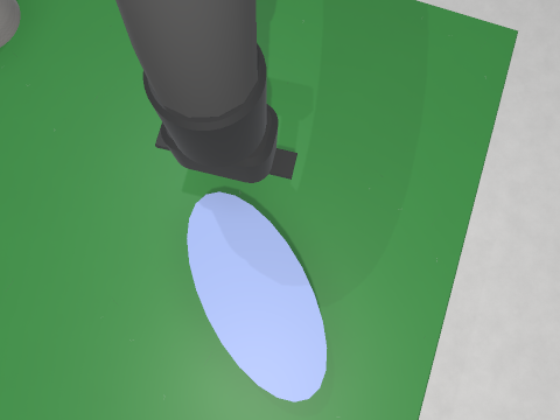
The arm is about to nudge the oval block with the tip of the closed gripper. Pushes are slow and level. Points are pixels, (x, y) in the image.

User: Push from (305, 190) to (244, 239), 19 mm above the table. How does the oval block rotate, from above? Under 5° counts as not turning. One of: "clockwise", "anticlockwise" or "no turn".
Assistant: anticlockwise
